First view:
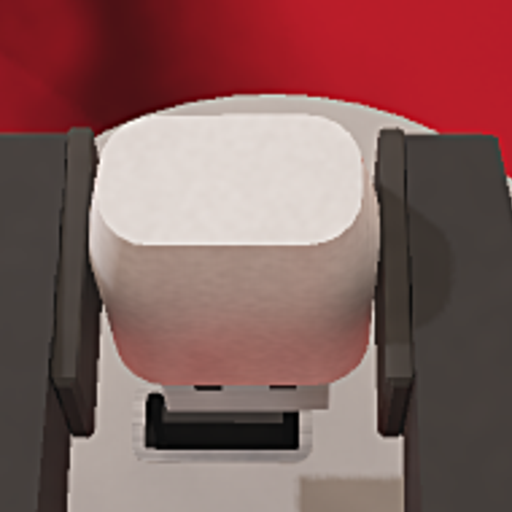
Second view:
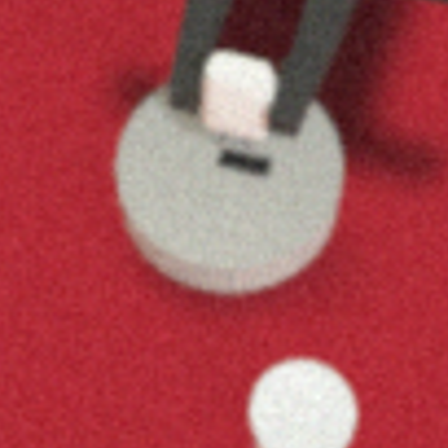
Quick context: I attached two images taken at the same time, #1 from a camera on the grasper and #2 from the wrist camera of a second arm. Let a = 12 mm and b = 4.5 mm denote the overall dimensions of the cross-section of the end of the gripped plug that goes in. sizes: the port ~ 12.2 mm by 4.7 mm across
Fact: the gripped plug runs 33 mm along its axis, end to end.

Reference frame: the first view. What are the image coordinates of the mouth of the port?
(222, 421)
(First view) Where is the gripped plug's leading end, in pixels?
(248, 382)
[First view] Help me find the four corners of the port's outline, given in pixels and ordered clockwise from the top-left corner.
(146, 392), (299, 394), (299, 450), (143, 449)
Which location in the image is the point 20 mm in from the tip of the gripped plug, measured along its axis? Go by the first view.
(238, 274)
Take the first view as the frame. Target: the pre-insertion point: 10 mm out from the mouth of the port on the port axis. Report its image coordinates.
(217, 375)
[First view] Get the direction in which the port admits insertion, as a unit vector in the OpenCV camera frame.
[0.00, 0.45, 0.89]
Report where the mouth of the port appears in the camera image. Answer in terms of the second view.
(244, 162)
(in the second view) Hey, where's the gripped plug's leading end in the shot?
(236, 143)
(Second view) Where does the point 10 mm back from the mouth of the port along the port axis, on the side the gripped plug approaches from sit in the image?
(245, 143)
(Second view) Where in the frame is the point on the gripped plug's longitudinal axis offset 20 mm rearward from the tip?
(238, 101)
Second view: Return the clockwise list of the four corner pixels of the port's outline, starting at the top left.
(224, 148), (270, 160), (265, 176), (219, 164)
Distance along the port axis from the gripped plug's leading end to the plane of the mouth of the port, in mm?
9 mm
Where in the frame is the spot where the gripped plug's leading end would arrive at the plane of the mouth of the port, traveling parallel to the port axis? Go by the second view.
(236, 160)
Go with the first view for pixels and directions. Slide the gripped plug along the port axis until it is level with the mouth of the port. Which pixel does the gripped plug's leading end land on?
(250, 421)
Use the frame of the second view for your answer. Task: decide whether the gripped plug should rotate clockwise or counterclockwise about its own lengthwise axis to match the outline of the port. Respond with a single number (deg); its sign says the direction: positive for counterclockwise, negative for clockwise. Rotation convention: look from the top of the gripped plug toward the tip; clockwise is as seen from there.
-1
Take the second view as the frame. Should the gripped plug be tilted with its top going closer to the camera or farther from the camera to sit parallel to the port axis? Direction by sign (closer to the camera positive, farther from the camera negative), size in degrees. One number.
1
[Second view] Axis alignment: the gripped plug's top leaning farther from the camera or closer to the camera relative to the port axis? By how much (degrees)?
1 degree farther
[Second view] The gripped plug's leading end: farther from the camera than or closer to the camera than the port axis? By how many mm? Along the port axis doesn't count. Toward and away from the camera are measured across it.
1 mm farther
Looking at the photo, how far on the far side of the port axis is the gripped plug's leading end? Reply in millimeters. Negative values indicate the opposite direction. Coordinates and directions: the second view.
1
